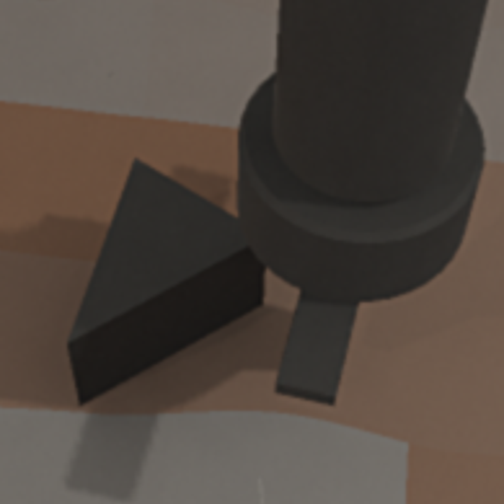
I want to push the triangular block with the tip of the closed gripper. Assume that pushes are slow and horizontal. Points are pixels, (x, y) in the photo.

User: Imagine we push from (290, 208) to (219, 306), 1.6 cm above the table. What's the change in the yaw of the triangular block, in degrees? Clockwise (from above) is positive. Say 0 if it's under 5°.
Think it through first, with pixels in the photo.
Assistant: In the photo, it goes mostly down.
The center of mass is at (160, 278). Projected to the push's height, it's at (160, 284).
The push's line passes right of the center of mass.
Pushing down, right of the center of mass, turns it clockwise.
Answer: 45
